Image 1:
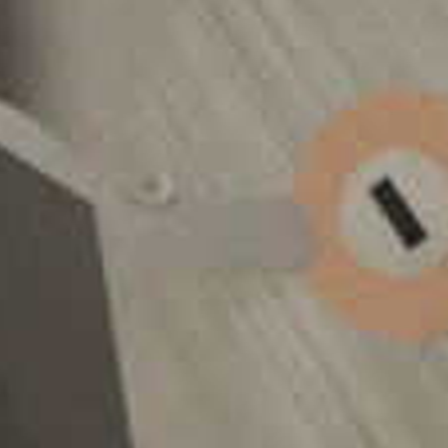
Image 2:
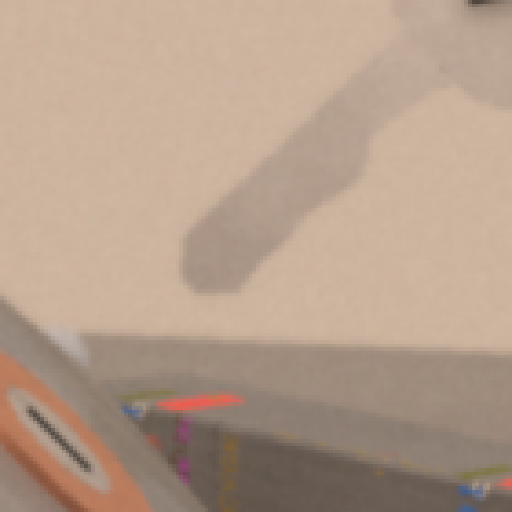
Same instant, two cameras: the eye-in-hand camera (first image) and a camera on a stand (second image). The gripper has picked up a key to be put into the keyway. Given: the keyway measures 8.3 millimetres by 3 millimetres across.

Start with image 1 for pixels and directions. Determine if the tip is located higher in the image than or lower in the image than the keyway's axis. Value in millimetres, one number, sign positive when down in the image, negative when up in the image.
3

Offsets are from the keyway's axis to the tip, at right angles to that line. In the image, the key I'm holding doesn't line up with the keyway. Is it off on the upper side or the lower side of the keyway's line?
lower
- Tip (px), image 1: [308, 231]
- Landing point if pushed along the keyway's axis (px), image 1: [395, 237]

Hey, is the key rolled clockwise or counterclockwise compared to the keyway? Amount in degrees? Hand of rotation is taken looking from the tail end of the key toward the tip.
4° clockwise
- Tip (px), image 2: [189, 286]
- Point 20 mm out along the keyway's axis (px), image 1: [304, 203]

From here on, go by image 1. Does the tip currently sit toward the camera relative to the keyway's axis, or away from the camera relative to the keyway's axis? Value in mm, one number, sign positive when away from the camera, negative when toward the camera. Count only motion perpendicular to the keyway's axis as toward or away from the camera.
0

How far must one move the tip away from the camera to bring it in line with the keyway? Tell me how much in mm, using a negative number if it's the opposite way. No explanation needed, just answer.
0
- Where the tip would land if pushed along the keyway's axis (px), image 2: [46, 421]
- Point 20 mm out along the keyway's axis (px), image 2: [214, 292]
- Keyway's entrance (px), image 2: [58, 439]
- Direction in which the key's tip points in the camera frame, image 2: [-0.71, 0.68, -0.14]

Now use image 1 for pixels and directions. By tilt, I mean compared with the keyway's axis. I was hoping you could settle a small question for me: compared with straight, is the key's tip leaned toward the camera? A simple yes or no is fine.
Yes
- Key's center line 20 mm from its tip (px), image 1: [181, 232]

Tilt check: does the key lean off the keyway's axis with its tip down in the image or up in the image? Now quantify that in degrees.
3° up

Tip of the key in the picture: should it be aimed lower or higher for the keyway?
lower
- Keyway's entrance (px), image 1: [398, 212]

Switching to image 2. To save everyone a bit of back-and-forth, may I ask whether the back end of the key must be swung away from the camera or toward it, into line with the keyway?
Toward

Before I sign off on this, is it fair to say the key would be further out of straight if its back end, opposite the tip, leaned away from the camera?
Yes
